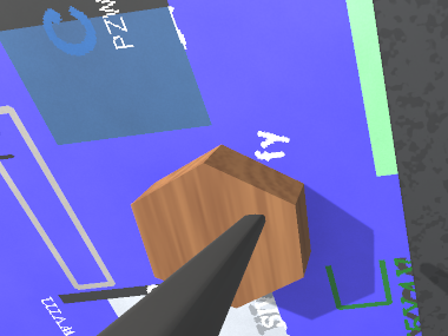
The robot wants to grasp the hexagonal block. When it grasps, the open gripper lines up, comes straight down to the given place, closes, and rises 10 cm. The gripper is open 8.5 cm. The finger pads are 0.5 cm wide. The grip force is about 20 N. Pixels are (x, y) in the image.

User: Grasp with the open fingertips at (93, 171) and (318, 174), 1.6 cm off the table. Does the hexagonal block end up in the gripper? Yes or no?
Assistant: No
